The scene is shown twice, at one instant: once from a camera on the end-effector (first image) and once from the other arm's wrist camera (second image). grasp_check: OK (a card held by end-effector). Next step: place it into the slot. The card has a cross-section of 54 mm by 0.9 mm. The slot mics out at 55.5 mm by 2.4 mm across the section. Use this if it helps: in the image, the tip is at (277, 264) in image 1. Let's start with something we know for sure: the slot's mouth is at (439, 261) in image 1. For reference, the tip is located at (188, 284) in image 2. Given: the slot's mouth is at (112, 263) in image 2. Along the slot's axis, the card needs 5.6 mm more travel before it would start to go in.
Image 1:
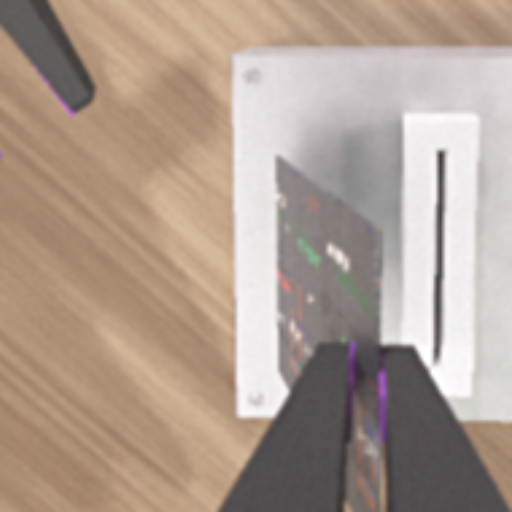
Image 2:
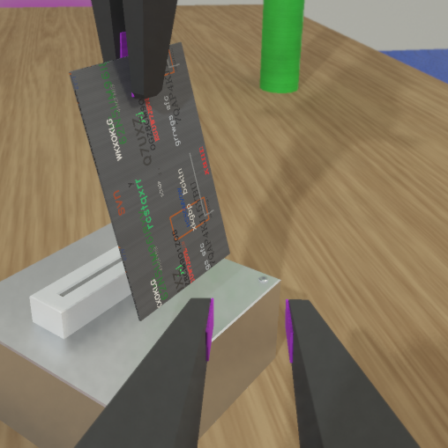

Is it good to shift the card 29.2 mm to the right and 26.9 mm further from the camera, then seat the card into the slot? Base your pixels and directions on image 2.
No. That move goes the wrong way. Swing the card's back end 12 degrees to the right and 10 degrees nearer to the camera, pivoting on its tip. Shift the card 29.2 mm to the left and 26.9 mm further from the camera. Then guide it straight in.
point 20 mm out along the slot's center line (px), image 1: (446, 284)
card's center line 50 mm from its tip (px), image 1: (325, 327)
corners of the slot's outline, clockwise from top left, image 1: (437, 150), (446, 151), (442, 368), (432, 367)
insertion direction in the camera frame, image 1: [0.05, -0.16, 0.99]
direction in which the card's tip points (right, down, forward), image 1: [-0.23, -0.14, 0.96]
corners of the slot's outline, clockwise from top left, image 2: (58, 293), (154, 235), (158, 237), (63, 295)
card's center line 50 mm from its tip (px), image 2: (156, 157)
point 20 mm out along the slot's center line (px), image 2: (110, 220)
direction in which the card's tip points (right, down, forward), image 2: [0.21, 0.94, 0.27]
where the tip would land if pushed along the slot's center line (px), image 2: (188, 297)
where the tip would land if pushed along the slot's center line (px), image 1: (280, 258)
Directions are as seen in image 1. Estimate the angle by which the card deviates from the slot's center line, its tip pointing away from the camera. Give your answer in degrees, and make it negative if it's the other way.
1
